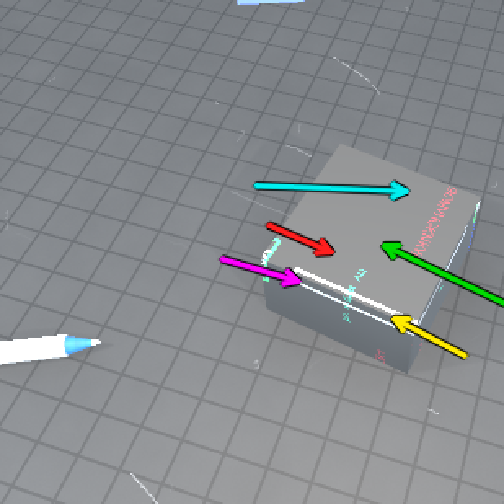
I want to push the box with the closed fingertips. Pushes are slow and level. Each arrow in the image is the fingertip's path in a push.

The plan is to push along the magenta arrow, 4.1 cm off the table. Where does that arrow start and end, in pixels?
From [222, 259] to [297, 281]

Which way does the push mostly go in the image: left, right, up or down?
right

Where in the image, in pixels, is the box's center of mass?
[372, 253]

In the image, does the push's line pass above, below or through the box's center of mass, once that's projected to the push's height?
Below it

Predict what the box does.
It slides, and turns counterclockwise by about 20° (seen from above).
